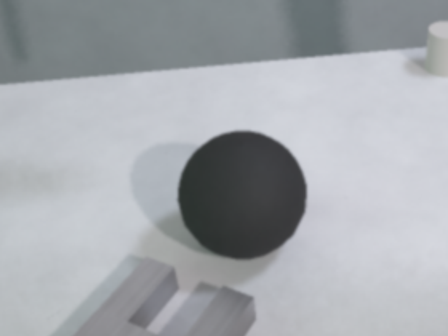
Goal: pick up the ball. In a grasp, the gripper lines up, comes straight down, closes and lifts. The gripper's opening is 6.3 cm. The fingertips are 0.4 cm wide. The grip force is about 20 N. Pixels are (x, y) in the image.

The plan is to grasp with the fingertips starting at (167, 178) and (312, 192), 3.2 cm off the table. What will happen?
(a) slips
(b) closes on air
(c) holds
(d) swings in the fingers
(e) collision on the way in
c
